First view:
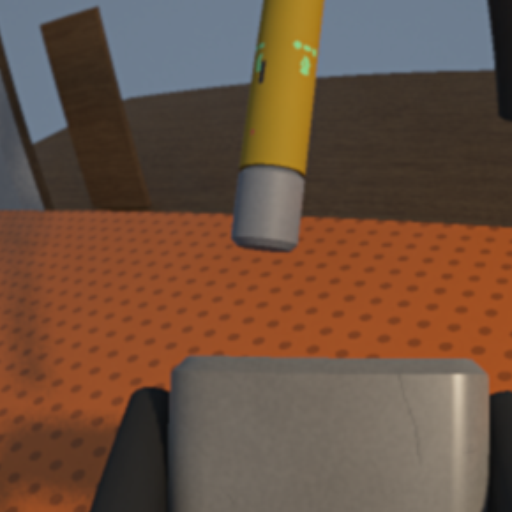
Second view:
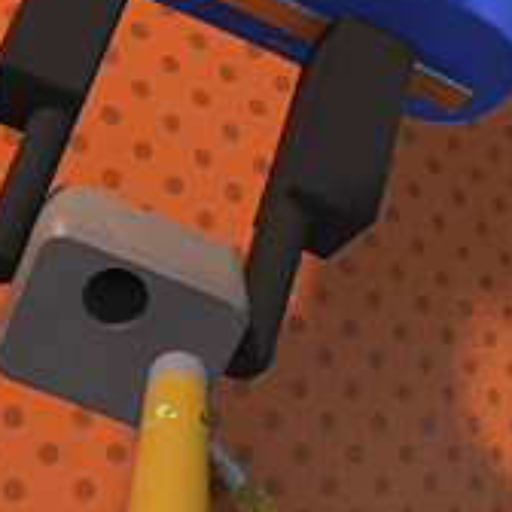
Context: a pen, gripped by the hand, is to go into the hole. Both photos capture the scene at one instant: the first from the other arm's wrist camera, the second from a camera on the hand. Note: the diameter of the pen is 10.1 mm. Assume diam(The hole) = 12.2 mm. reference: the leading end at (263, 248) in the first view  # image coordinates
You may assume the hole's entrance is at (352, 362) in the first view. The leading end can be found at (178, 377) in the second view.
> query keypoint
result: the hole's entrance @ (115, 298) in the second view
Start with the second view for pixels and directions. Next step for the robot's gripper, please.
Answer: Tilt the pen's tail end 2.0 deg right and 9.2 deg away from the camera, pivoting on its leading end. Move the pen 0.0118 m left and 0.0067 m towards the camera. Then slide it straight in.
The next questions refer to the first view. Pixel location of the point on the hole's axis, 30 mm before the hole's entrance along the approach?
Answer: (353, 162)
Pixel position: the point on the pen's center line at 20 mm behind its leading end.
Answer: (278, 121)
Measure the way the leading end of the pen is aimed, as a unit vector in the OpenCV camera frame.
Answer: [-0.10, 0.99, -0.06]
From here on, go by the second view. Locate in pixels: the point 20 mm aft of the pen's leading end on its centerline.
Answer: (175, 419)
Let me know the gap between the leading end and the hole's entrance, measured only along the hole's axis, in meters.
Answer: 0.0169
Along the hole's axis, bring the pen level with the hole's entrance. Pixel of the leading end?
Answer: (177, 335)
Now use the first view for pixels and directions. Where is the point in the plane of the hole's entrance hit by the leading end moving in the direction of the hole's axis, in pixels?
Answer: (260, 361)
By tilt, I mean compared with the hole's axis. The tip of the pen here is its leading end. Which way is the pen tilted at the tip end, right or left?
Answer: Left
